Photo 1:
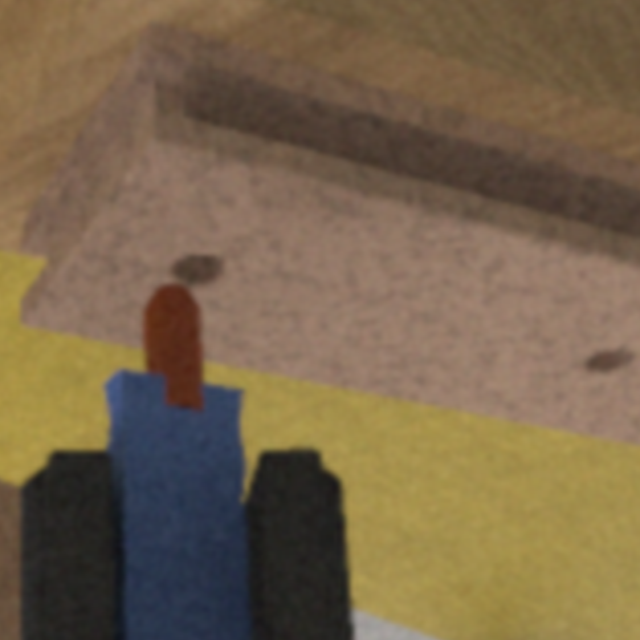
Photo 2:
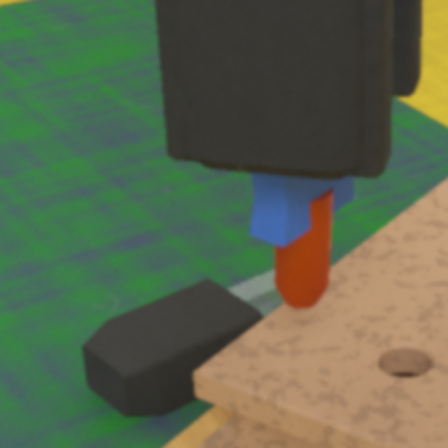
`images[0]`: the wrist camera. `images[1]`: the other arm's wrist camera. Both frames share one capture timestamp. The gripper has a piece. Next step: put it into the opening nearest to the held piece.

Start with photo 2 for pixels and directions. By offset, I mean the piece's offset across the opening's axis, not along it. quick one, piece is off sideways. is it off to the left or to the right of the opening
to the left
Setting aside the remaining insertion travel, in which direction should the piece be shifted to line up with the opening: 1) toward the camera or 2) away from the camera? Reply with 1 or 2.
2
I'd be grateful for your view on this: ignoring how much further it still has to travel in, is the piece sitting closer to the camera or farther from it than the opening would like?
closer
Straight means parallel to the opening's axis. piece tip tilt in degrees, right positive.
-3
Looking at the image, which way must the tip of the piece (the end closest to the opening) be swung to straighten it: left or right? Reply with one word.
right
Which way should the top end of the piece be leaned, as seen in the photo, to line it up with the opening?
Left
